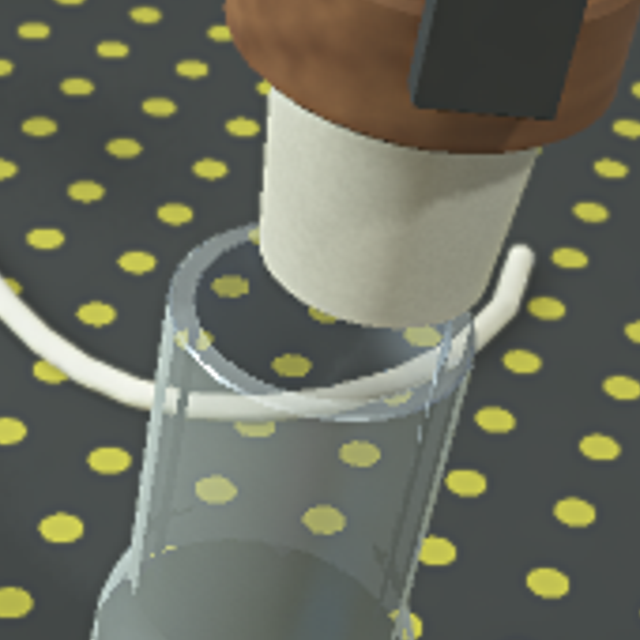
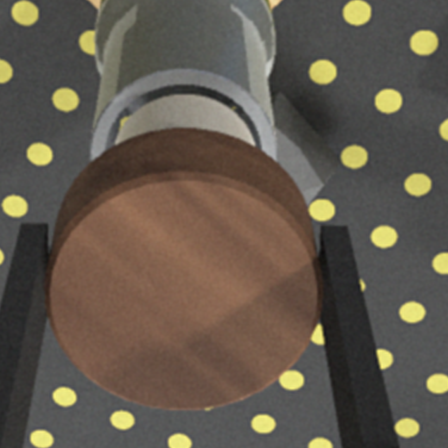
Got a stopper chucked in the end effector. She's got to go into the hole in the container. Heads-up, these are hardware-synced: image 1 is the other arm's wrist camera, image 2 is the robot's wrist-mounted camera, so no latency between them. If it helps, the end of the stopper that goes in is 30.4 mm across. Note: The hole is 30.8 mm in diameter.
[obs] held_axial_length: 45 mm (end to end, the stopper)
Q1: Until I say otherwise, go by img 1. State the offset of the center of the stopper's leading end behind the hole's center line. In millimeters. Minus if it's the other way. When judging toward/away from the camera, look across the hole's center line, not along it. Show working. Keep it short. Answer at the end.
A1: Img 1: leading end at (374, 253), hole at (324, 313)
Img 2: leading end at (184, 159), hole at (183, 156)
Let g be the gap along the axis, d the offset away from img 1's camera, and s the offset to the right in img 1
s ≈ 4.2 mm
In img 1 it looks 7.9 mm out along the axis: 0.79 g + 0.62 d - 0.01 s = 7.9
In img 2 it looks 0.2 mm across the axis (right is positive): -0.98 d + 0.22 s = 0.2
Solving: g = 9.5 mm, d = 0.7 mm
=> +0.7
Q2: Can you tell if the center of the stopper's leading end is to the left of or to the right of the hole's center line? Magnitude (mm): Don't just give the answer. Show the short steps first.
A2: Leading end at (374, 253), hole at (324, 313)
Gap along the axis ≈ 9.5 mm
Pushed straight in, it lands at (360, 317)
Its miss has a component of 35.7 px to the right
Scale that way ≈ 8.5 px/mm
Offset = 35.7 / 8.5 = 4.2 mm
=> right, 4.2 mm
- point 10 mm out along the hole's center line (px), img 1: (338, 246)
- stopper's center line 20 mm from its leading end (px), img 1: (407, 108)
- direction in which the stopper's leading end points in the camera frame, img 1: [-0.18, 0.74, 0.64]
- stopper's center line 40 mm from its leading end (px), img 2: (183, 281)
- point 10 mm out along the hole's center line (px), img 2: (183, 181)
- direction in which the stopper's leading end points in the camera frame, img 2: [0.00, -0.33, 0.94]
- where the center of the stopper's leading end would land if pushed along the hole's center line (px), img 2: (184, 136)
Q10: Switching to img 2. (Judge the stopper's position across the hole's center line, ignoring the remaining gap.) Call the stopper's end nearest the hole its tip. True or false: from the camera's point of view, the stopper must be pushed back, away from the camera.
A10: True
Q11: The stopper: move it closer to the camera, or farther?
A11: Farther
